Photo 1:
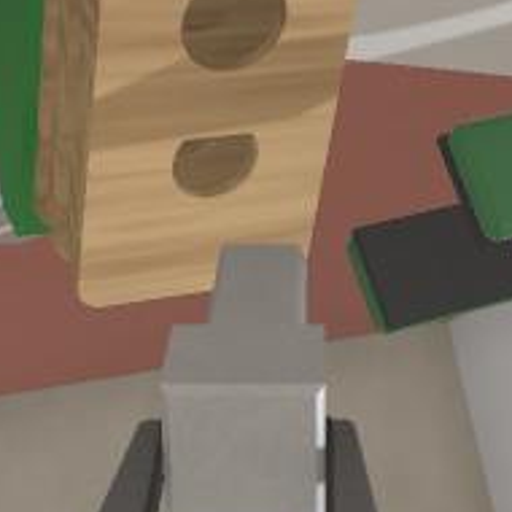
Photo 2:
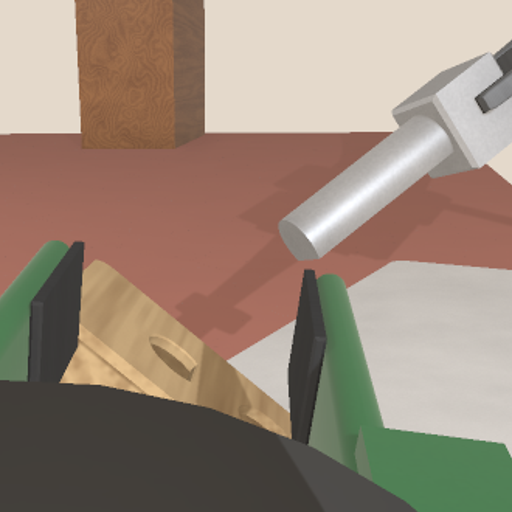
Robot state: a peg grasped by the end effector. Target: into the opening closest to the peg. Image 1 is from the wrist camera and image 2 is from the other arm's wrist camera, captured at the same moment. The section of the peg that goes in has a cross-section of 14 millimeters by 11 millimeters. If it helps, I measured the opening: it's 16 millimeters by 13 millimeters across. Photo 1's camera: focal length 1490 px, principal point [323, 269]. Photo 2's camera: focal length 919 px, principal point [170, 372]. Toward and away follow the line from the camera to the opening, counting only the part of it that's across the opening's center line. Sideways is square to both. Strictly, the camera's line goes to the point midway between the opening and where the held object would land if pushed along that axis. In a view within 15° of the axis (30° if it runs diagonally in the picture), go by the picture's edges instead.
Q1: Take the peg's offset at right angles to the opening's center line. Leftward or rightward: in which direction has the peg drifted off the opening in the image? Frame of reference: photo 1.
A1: Leftward
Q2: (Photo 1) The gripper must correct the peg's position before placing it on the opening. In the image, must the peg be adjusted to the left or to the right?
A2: To the right
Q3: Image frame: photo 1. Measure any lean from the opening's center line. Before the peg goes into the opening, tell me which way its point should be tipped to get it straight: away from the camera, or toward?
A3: Toward
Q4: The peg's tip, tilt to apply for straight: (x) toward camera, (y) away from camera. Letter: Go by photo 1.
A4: x
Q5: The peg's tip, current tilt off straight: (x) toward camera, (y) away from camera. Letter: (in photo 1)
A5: y
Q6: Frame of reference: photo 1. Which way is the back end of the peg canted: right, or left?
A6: It's canted left.
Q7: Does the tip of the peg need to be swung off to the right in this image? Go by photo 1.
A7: No.
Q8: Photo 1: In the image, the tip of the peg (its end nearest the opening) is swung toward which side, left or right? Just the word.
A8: right
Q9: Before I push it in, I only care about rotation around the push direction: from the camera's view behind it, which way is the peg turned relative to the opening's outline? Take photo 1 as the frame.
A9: Counterclockwise
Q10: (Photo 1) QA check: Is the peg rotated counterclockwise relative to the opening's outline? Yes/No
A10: Yes
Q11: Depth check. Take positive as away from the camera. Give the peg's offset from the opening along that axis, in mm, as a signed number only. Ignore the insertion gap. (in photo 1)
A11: -8.0
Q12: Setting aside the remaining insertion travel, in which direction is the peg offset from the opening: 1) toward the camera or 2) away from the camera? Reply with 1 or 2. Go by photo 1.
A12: 1
